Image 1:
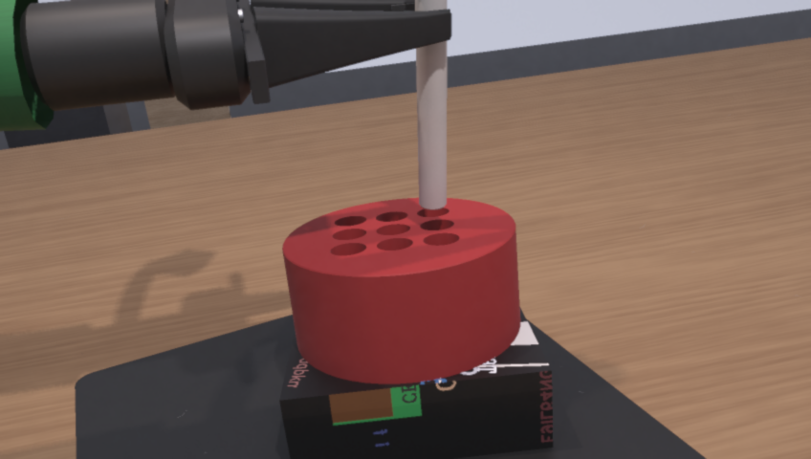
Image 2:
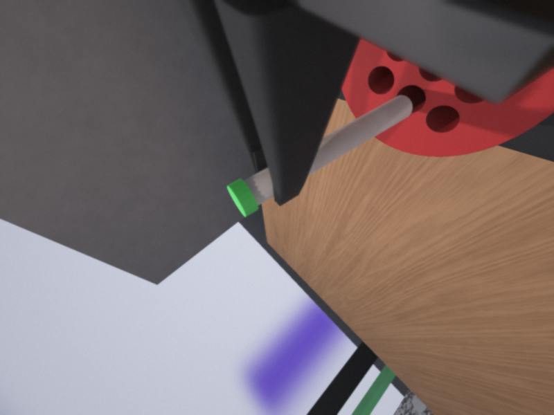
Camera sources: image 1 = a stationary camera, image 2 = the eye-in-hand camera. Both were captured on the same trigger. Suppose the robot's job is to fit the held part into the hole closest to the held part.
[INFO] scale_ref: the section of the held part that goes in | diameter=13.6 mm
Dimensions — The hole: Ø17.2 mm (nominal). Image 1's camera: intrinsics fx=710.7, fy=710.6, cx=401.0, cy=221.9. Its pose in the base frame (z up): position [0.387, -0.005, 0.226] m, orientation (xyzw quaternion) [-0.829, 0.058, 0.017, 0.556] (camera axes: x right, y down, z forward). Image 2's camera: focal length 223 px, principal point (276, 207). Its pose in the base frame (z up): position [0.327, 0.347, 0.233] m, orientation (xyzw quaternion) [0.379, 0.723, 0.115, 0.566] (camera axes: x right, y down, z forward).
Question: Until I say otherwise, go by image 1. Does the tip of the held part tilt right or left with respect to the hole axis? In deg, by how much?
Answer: Left, 4 degrees
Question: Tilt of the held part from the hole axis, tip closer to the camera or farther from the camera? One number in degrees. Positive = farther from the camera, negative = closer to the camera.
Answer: 13
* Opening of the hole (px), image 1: (436, 224)
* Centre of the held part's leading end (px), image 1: (432, 204)
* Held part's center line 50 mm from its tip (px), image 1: (431, 108)
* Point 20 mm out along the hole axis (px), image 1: (433, 186)
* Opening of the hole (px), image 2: (410, 99)
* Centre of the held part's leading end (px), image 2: (402, 106)
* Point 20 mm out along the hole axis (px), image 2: (394, 116)
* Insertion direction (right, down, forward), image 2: [0.67, -0.65, 0.35]
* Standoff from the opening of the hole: 11.0 mm
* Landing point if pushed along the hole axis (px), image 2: (411, 97)
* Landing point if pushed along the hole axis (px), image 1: (434, 225)
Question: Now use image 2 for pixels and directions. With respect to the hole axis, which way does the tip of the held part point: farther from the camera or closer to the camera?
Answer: Closer
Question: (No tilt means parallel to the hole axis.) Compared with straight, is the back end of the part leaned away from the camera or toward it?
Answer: Away from the camera
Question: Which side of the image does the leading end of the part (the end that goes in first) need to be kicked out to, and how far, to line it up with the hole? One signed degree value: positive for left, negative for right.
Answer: 13°
